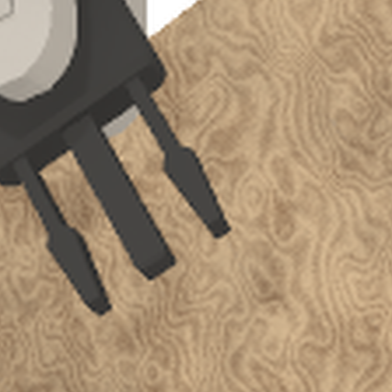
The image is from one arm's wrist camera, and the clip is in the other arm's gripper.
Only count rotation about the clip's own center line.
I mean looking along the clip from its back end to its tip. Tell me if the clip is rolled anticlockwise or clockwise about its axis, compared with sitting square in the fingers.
Anticlockwise

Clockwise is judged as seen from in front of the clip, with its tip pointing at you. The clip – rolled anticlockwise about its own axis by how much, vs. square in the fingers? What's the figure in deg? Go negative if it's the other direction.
-14

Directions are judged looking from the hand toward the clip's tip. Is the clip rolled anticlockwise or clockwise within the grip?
Anticlockwise

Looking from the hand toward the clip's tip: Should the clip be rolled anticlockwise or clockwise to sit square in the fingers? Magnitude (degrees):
14° clockwise
